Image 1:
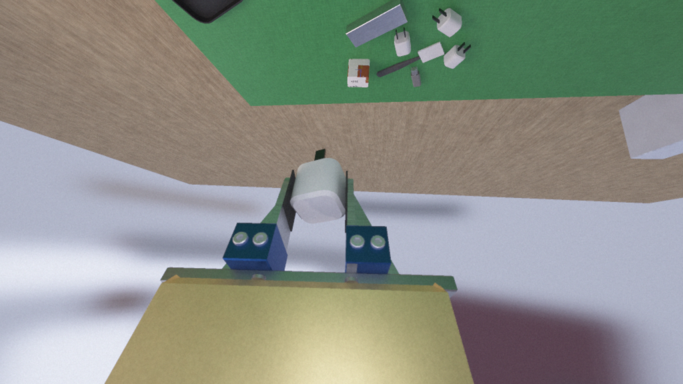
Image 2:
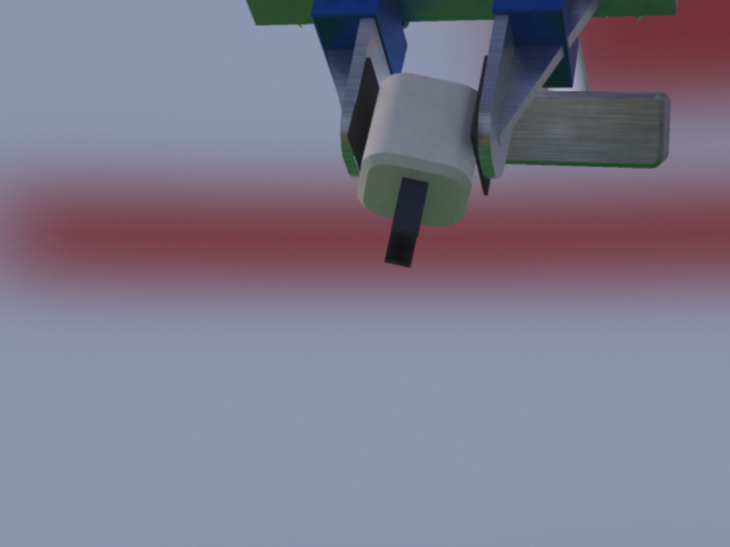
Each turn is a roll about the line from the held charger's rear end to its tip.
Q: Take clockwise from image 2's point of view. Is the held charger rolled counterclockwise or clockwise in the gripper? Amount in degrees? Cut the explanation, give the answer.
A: Clockwise, 18°

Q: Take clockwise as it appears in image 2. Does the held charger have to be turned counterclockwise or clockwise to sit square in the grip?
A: Counterclockwise

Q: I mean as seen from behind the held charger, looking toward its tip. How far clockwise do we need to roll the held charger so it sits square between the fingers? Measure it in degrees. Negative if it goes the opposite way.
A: 18

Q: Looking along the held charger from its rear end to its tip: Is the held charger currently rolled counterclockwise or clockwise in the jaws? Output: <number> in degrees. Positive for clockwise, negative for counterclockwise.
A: -18
